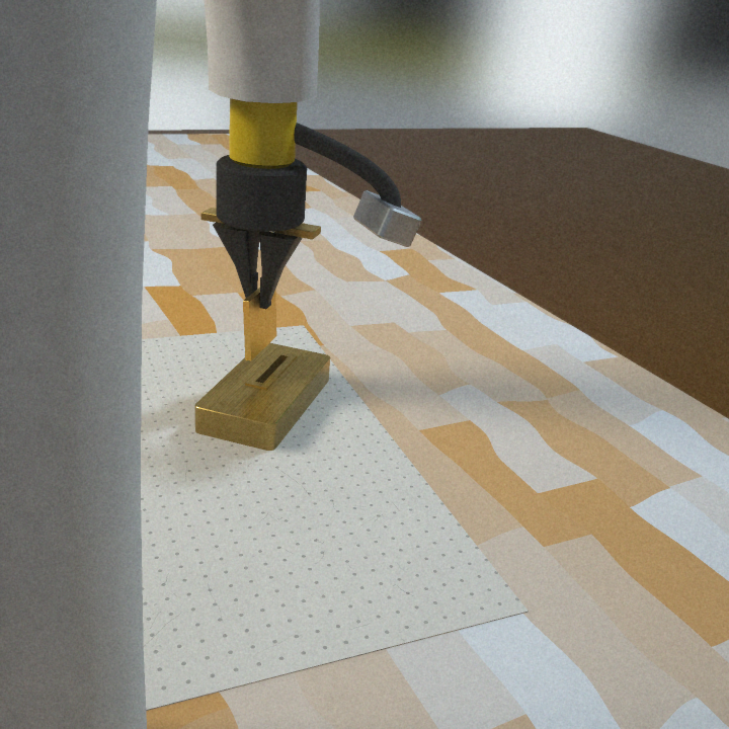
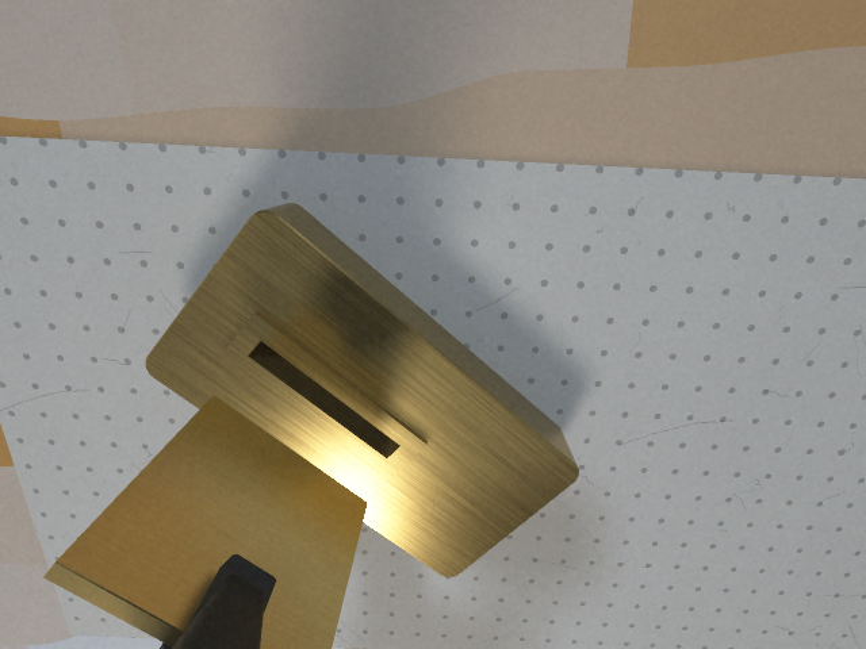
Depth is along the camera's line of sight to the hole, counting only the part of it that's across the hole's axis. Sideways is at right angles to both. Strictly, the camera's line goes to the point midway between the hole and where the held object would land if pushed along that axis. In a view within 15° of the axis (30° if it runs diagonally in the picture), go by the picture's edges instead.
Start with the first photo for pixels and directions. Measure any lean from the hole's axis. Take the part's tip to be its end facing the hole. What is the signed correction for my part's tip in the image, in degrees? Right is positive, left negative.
-3°
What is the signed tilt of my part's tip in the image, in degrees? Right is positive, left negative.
3°
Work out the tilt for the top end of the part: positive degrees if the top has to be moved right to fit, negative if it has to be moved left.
+3°
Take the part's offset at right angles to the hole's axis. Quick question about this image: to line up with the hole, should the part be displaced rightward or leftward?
It should be displaced rightward.
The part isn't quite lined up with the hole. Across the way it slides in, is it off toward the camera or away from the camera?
away
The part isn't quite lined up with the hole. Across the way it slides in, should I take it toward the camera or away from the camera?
toward
